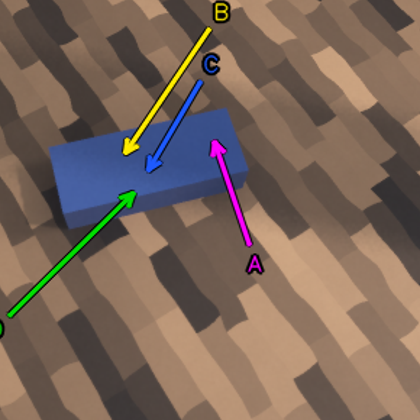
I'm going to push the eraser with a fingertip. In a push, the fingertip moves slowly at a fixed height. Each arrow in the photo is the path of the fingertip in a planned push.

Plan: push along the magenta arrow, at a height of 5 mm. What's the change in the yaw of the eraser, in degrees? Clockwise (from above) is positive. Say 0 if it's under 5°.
-35
